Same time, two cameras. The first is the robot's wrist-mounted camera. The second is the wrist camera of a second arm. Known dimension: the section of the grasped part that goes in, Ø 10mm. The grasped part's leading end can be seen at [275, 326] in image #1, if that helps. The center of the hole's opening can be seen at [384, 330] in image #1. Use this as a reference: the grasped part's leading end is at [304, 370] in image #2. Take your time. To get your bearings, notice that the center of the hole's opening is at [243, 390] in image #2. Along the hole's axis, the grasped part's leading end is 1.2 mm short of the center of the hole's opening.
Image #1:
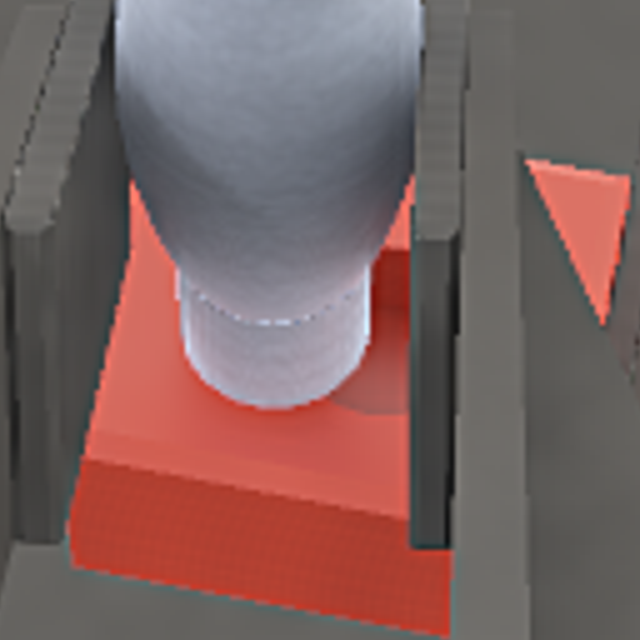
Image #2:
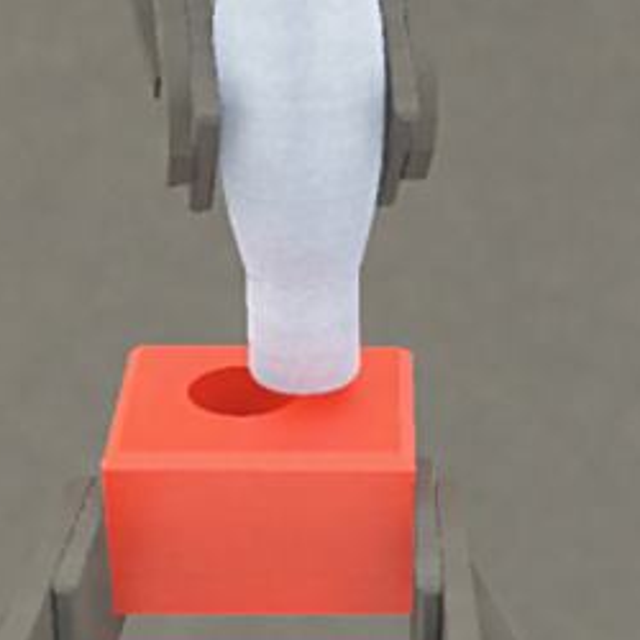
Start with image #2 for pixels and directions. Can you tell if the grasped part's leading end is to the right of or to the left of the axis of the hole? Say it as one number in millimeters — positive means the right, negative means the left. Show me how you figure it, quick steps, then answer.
Tip at [304, 370], hole at [243, 390]
Gap along the axis ≈ 1.2 mm
Pushed straight in, it lands at [305, 382]
Its miss has a component of 62.1 px to the right
Scale that way ≈ 11.01 px/mm
Offset = 62.1 / 11.01 = 5.6 mm
Answer: 5.6
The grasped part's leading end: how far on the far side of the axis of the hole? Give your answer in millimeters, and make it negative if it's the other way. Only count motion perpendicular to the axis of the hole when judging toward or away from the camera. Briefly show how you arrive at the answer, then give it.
Image #2: tip at [304, 370], hole at [243, 390]
Image #1: tip at [275, 326], hole at [384, 330]
Let g be the gap along the axis, d the offset away from image #2's camera, and s the offset to the right in image #2
s ≈ 5.6 mm
In image #2 it looks 1.6 mm out along the axis: 0.89 g + 0.46 d - 0.01 s = 1.6
In image #1 it looks 0.0 mm out along the axis: 0.46 g - 0.88 d + 0.1 s = 0.0
Solving: g = 1.2 mm, d = 1.3 mm
Answer: 1.3
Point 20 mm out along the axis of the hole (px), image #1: [391, 141]
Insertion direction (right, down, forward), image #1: [-0.08, 0.48, 0.87]
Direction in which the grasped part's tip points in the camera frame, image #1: [-0.08, 0.47, 0.88]
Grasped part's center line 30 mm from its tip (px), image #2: [297, 43]
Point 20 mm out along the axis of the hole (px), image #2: [235, 180]
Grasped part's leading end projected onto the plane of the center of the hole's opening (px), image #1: [275, 337]
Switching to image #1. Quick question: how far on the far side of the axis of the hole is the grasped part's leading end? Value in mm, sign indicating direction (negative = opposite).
-0.5
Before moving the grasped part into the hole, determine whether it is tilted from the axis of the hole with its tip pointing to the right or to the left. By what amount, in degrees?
0°
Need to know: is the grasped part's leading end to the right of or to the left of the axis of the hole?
Left
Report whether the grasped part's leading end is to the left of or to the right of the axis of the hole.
Left
